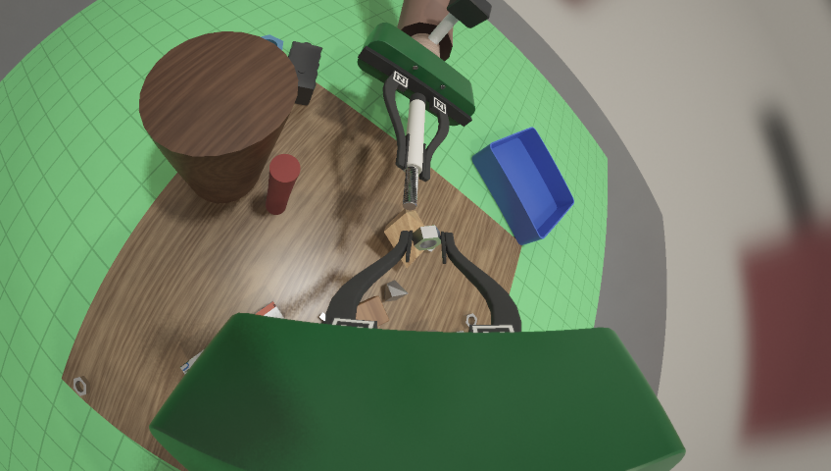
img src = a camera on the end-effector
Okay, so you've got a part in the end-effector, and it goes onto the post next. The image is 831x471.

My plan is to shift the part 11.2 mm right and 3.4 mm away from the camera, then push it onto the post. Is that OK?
Not yet. That move goes the wrong way. Swing the part's rear end 14 degrees left, pivoting on its leading end. Move the part 11.2 mm left and 3.4 mm away from the camera. Then slide it straight on.
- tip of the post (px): [409, 206]
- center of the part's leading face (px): [425, 232]
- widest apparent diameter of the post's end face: 14 px
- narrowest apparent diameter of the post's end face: 8 px
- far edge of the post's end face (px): [409, 210]
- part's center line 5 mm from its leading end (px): [427, 239]
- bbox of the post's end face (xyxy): [402, 202, 416, 210]
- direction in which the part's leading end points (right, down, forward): [-0.20, -0.87, 0.45]
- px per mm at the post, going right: 1.5
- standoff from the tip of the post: 20.7 mm
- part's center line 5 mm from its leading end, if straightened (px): [425, 239]
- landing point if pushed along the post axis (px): [426, 204]
